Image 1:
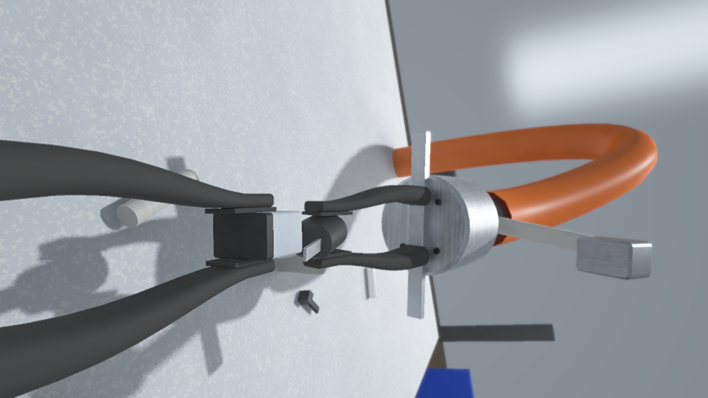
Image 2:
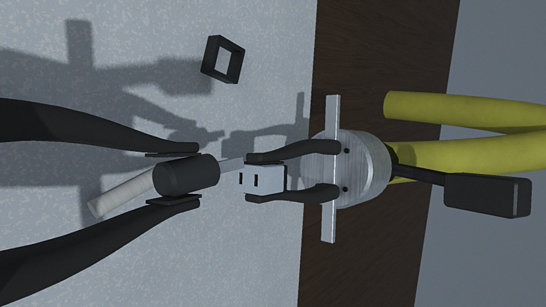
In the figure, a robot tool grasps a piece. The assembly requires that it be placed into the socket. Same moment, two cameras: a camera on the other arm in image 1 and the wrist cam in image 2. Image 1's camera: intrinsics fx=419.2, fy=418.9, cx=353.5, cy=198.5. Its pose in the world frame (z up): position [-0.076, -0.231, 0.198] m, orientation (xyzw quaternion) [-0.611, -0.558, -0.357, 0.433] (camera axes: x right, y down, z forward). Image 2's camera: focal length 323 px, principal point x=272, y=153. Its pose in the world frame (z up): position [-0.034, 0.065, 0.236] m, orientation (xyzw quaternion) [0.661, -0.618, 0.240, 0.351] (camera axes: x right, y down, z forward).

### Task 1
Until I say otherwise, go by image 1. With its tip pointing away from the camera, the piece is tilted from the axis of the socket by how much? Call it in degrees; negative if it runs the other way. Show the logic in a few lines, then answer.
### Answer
Tip at x=291, y=252
30 mm back along its center line: x=316, y=236
If it were straight, that would be at x=323, y=245
The difference has a component of 4.7 px away from the camera
At about 1.69 px/mm, that's 4.7 / 1.69 = 2.8 mm
Its back end leans asin(2.8 / 30) = 5° that way, so its tip points towards the camera
Final answer: -5
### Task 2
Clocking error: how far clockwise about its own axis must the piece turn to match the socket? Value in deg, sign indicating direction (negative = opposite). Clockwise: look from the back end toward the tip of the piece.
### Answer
8
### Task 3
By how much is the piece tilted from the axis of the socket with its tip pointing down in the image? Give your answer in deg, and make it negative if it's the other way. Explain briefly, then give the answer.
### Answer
Tip at x=291, y=252
30 mm back along its center line: x=316, y=236
If it were straight, that would be at x=323, y=245
The difference has a component of 10.1 px up in the image
At about 1.94 px/mm, that's 10.1 / 1.94 = 5.2 mm
Its back end leans asin(5.2 / 30) = 10° that way, so its tip points down in the image
Final answer: 10
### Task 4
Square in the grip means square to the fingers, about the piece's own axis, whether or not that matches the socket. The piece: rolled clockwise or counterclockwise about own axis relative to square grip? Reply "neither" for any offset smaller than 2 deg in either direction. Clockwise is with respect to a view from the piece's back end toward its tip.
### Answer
counterclockwise
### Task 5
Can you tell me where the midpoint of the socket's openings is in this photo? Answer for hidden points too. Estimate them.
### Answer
x=276, y=231
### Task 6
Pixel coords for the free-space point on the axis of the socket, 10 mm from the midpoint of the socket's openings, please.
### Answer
x=289, y=229
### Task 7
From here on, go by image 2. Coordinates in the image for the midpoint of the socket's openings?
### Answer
x=248, y=179
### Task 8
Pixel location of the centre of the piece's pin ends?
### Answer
x=236, y=163
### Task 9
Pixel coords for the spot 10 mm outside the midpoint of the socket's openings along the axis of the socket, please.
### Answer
x=237, y=180
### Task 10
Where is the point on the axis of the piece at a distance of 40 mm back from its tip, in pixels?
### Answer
x=174, y=177
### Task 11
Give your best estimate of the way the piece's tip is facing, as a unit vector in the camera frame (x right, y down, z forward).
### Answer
[0.70, -0.16, 0.69]
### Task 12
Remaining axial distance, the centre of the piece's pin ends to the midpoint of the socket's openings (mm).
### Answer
10.9 mm
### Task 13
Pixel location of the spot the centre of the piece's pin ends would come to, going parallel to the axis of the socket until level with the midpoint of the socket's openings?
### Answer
x=249, y=162
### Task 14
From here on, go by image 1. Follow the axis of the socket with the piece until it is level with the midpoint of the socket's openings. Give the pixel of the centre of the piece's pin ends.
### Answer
x=277, y=256
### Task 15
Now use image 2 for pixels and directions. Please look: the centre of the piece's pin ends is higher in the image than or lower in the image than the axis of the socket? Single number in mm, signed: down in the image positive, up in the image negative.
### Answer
-10.4
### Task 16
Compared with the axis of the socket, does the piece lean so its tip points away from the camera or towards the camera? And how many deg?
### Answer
towards, 8 deg
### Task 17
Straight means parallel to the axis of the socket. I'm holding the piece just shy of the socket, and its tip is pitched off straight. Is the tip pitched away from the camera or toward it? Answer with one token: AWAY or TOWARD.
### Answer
TOWARD
